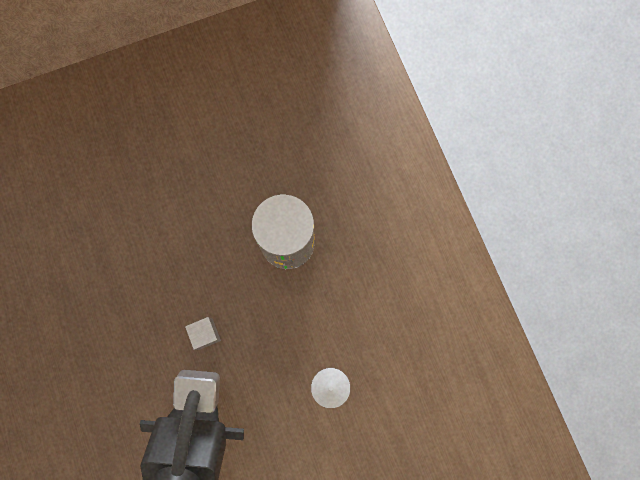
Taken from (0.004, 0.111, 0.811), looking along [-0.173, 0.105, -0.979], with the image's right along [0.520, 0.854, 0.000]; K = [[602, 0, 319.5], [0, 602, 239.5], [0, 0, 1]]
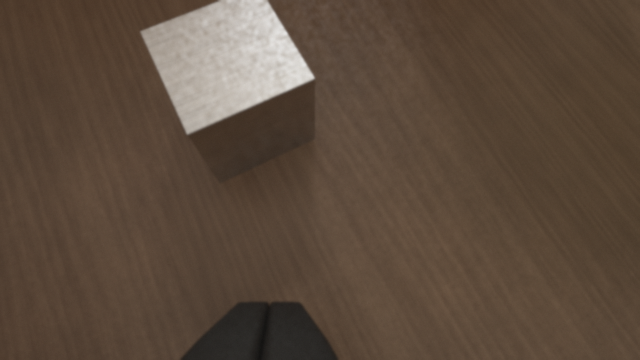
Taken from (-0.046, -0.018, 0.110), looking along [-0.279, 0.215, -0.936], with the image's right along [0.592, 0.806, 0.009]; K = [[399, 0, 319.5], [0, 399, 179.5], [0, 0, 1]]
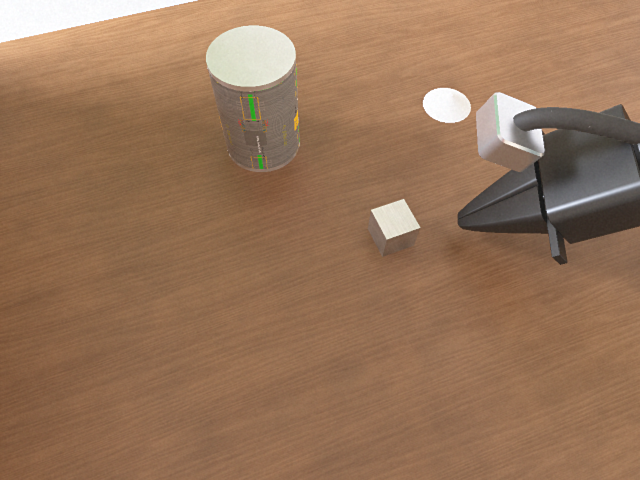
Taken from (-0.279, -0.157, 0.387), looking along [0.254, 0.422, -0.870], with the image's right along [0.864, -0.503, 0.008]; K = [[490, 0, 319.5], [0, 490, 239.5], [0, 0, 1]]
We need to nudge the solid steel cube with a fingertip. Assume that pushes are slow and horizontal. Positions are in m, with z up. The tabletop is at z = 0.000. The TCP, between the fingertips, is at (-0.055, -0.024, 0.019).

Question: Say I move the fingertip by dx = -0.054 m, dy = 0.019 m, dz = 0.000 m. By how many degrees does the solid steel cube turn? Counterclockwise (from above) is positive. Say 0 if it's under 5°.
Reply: -34
